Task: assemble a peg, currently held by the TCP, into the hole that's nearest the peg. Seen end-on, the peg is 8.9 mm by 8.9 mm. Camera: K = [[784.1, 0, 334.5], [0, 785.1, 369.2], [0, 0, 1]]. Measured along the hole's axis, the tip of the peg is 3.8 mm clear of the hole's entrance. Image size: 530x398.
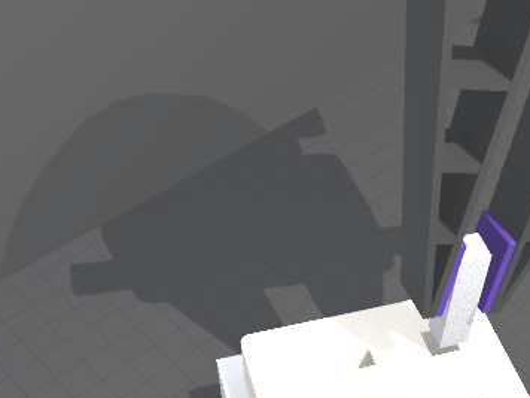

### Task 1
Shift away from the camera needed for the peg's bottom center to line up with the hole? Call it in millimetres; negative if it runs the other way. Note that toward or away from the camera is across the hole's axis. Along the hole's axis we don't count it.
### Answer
0
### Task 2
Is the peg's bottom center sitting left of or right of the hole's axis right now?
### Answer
Right
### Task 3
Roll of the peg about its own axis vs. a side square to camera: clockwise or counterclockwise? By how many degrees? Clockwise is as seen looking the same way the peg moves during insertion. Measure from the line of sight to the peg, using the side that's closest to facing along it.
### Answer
Counterclockwise, 33.3°
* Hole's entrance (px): [440, 340]
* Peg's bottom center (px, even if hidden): [447, 334]
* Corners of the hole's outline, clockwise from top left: [420, 332], [449, 326], [460, 349], [431, 356]
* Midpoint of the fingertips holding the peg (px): [449, 297]
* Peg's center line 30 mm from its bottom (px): [464, 265]
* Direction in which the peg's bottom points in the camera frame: [-0.04, 0.58, 0.81]
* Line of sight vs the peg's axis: 39.6°
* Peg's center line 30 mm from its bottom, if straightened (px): [464, 265]
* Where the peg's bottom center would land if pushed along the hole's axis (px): [445, 342]
